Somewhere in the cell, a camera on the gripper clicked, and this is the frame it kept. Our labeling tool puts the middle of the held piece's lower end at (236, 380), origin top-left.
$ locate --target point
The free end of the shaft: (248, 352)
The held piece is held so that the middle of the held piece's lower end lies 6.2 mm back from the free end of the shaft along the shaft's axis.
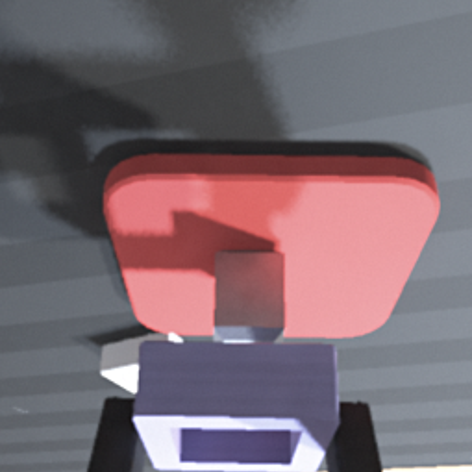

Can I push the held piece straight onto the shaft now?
Yes. It's lined up and straight, so guide it straight on.
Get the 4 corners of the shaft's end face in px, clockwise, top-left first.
(222, 340), (274, 341), (271, 362), (223, 362)
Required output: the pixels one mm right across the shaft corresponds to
4.9
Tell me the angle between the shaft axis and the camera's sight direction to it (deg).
64
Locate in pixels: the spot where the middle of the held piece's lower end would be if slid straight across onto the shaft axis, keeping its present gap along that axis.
(247, 380)
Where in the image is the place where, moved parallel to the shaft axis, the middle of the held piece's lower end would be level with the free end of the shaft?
(237, 352)
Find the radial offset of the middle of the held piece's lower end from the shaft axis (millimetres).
2.2
